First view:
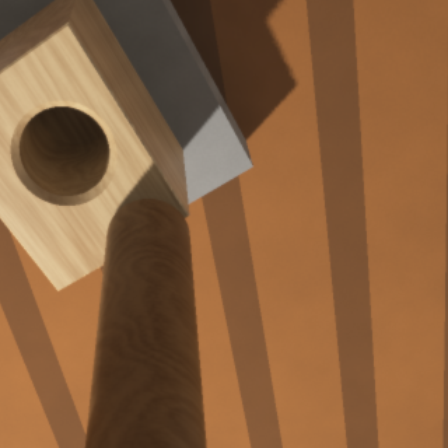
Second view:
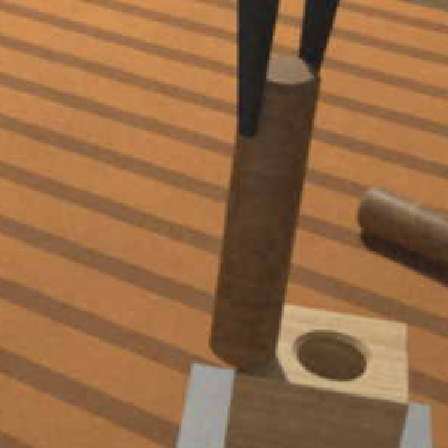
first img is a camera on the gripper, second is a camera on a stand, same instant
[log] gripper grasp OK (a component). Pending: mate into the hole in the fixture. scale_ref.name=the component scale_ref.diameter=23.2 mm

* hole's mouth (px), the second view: (332, 354)
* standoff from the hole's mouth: 0.2 mm
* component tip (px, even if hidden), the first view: (148, 235)
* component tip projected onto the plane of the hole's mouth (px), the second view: (241, 351)
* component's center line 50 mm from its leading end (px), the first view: (147, 333)
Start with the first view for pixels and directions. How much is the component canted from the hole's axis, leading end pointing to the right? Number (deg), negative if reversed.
0
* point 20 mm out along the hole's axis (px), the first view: (57, 186)
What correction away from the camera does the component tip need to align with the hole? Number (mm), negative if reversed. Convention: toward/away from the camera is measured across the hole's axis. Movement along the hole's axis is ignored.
-19.7
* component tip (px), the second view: (241, 351)
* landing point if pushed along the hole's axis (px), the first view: (148, 234)
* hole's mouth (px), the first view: (64, 155)
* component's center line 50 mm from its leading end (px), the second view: (259, 232)
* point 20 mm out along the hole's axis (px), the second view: (341, 309)
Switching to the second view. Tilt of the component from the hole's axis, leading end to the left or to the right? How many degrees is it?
0 degrees
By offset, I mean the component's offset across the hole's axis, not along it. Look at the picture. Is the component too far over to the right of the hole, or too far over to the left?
left
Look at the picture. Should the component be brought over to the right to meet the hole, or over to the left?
right
